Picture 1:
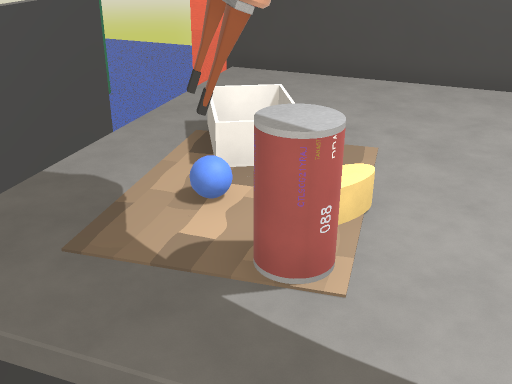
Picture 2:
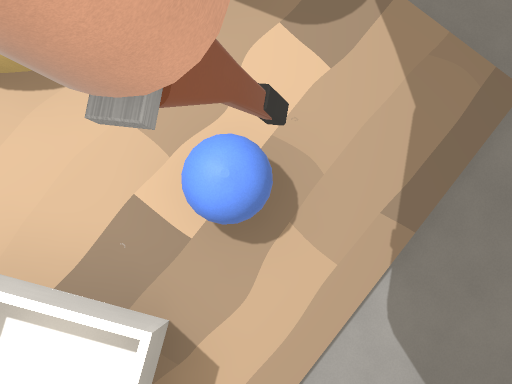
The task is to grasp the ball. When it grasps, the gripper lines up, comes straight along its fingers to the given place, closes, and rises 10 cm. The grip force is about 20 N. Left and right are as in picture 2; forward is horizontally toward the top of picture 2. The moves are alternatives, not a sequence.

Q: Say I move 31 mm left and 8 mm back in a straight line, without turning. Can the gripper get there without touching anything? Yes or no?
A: Yes

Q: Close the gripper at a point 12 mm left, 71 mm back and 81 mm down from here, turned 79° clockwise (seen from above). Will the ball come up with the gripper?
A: No.

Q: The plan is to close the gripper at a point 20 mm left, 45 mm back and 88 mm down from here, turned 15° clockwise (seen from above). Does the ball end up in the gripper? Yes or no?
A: Yes

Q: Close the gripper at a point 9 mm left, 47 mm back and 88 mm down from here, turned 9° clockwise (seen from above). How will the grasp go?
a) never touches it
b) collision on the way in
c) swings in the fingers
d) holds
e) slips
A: e

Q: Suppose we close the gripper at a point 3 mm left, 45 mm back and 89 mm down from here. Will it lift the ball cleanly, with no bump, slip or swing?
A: No.

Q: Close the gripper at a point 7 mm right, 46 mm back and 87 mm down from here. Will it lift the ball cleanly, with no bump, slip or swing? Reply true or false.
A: false

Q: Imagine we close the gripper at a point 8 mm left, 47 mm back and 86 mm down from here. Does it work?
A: No.

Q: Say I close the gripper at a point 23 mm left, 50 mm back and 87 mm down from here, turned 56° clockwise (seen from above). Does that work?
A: Yes.

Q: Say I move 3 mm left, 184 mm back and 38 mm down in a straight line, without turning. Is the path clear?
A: Yes.

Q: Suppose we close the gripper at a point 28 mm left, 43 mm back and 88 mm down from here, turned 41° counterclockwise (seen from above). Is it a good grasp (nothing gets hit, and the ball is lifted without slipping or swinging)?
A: Yes.

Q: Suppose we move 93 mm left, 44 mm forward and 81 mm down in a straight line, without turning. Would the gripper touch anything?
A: Yes

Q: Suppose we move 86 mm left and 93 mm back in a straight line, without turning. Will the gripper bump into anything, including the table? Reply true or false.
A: false

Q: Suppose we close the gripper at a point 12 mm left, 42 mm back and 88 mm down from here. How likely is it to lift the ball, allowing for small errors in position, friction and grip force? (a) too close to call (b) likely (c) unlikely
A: a

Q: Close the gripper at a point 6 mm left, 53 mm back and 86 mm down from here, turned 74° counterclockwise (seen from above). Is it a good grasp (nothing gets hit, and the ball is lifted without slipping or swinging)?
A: No
